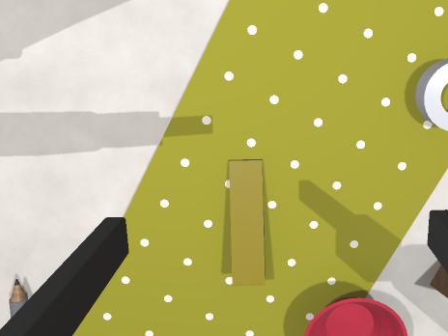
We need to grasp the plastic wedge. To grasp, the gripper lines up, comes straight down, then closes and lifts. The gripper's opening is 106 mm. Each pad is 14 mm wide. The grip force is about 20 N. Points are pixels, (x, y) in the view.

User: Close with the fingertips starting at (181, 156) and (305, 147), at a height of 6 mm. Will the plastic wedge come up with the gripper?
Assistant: No.
